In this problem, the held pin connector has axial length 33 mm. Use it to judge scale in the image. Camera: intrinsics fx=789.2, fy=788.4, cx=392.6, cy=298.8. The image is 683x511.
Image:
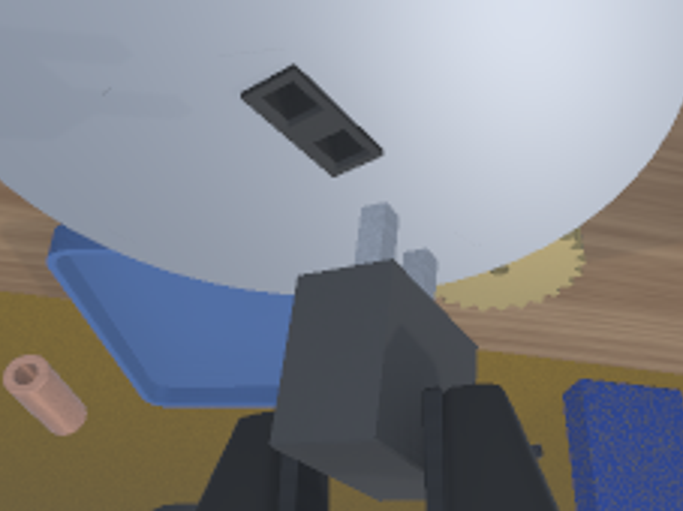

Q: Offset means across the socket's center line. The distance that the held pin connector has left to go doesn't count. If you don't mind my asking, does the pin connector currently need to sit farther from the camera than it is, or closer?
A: farther
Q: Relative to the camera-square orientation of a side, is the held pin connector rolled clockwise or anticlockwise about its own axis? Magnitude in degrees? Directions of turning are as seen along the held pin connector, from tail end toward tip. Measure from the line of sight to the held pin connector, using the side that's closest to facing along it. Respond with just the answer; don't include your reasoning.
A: Anticlockwise, 30 deg
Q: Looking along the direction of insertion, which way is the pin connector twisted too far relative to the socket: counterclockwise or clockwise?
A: clockwise
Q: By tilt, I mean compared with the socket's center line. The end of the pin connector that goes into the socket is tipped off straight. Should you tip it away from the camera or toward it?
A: away
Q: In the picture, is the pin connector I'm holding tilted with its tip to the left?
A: No
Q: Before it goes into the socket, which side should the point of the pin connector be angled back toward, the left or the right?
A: It should be angled back toward the left.
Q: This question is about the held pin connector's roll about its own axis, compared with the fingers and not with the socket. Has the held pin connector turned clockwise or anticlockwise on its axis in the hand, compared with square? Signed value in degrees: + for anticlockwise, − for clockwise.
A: 9
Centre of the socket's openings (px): [315, 128]
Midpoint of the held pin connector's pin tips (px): [401, 235]
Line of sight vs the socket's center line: 48 deg
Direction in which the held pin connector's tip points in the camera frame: [0.09, -0.89, 0.44]
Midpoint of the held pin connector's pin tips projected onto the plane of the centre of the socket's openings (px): [400, 112]
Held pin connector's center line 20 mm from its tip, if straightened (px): [403, 371]
